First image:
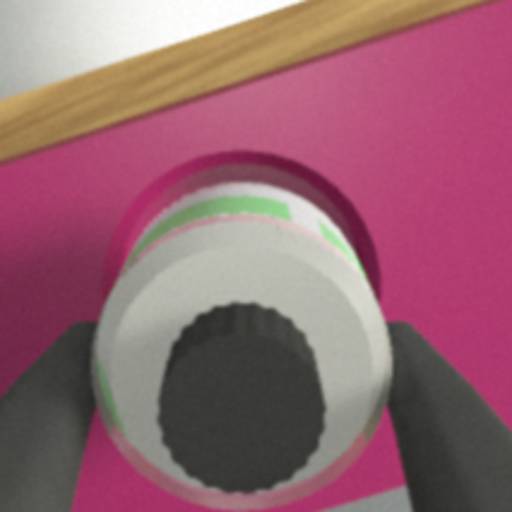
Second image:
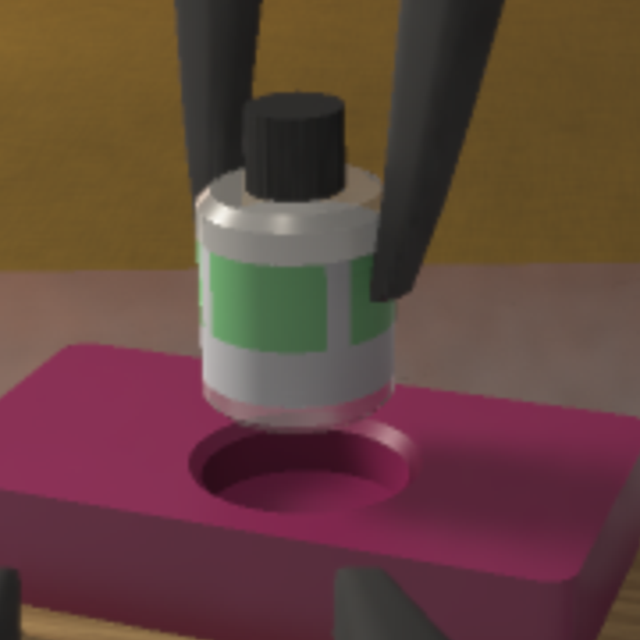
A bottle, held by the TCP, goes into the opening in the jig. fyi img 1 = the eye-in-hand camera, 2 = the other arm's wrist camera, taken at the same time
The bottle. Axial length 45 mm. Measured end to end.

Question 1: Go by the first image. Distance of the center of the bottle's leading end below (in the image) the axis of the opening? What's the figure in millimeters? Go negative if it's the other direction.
-1.2
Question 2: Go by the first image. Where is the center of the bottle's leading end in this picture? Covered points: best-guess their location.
(241, 299)
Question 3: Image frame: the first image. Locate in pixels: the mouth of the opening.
(241, 289)
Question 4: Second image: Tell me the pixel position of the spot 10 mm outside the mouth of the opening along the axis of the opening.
(304, 401)
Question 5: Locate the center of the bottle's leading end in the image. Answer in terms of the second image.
(299, 398)
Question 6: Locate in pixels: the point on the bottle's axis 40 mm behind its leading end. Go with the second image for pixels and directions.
(294, 141)
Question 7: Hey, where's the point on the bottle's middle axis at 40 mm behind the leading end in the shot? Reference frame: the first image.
(241, 396)
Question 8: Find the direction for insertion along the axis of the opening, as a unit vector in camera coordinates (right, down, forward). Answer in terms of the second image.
[0.04, 0.88, 0.47]
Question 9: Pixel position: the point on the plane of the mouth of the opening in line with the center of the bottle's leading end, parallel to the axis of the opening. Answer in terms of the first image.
(241, 280)
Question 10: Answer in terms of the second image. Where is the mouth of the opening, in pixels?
(304, 460)
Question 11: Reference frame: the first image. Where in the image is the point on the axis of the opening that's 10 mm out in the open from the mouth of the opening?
(241, 307)
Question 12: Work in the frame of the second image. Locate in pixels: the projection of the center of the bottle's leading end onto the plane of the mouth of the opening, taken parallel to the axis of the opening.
(299, 463)
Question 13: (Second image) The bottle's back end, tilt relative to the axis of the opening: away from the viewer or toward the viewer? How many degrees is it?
toward, 0.2°
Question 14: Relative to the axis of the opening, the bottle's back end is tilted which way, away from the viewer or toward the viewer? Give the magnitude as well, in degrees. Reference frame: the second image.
toward, 0.2°
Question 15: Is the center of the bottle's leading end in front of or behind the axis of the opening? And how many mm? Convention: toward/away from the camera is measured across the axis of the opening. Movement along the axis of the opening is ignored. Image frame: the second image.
in front, 1.0 mm
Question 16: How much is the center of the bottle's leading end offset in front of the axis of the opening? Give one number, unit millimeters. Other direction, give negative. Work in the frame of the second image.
1.0
